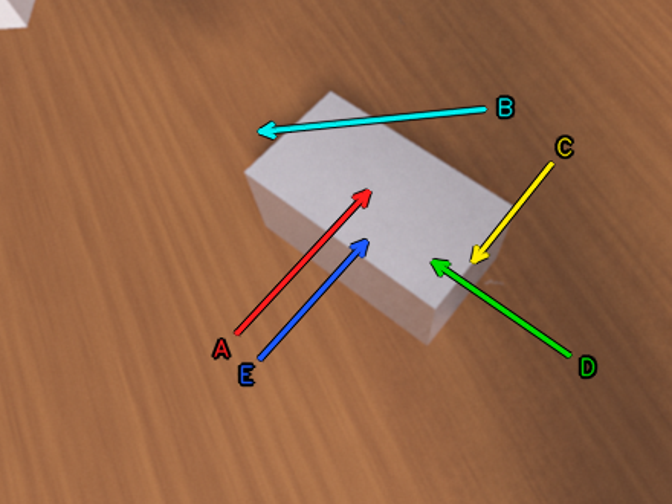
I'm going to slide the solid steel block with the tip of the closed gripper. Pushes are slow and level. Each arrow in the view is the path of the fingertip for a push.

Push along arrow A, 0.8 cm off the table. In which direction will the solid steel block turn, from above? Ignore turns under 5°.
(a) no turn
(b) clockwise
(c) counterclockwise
b
